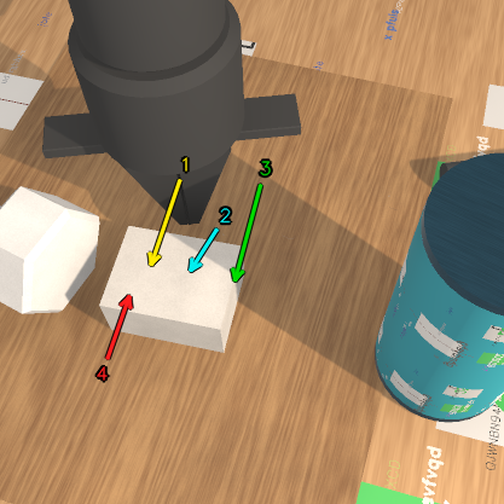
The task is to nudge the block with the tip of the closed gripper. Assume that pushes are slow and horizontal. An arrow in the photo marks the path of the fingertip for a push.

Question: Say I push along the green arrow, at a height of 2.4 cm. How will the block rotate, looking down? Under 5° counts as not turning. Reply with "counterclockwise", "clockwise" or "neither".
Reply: clockwise
